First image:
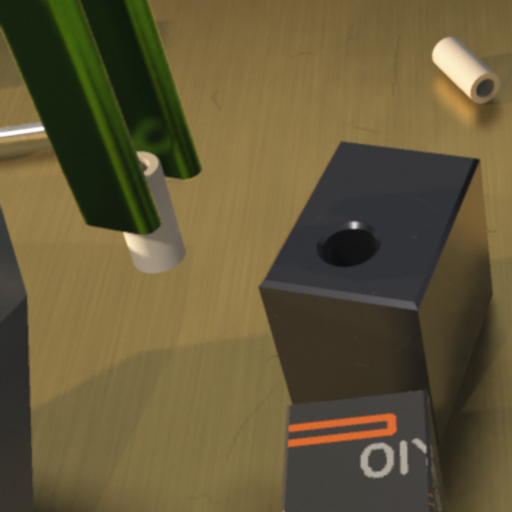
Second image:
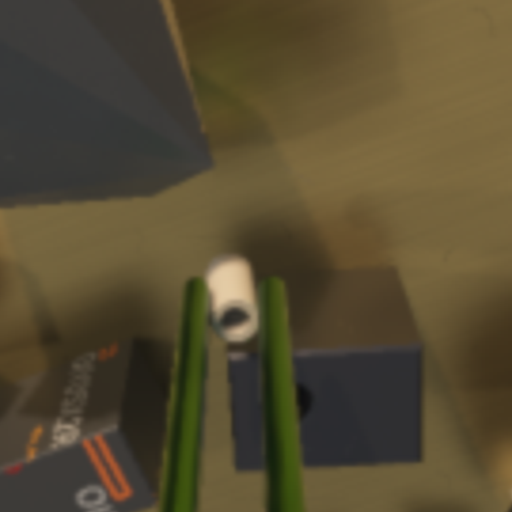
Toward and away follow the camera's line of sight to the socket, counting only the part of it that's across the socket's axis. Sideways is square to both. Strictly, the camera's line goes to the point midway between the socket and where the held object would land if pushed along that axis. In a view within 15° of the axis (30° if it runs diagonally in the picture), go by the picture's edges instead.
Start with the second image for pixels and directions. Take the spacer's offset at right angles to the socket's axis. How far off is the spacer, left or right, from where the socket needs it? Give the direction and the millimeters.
10.1 mm left
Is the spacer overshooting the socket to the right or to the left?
left
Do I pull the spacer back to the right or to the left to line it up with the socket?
right
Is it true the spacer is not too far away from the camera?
Yes
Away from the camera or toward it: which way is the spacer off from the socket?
toward
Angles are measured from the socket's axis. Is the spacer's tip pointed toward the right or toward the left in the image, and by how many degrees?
Toward the left, 3.5°
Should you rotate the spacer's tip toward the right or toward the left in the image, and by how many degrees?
Toward the right, 3.5°
